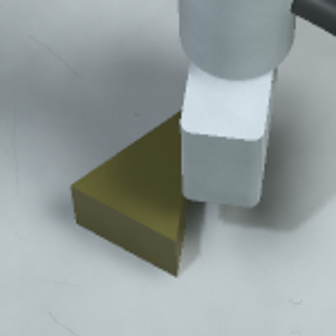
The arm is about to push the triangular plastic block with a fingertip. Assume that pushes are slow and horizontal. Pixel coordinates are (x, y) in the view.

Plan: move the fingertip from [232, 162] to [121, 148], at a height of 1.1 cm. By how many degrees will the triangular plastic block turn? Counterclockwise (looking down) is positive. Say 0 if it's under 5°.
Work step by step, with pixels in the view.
In the view, it goes mostly left.
The center of mass is at [150, 193]. Projected to the push's height, it's at [150, 202].
The push's line passes above the center of mass.
Pushing left, above the center of mass, turns it counterclockwise.
Answer: 47
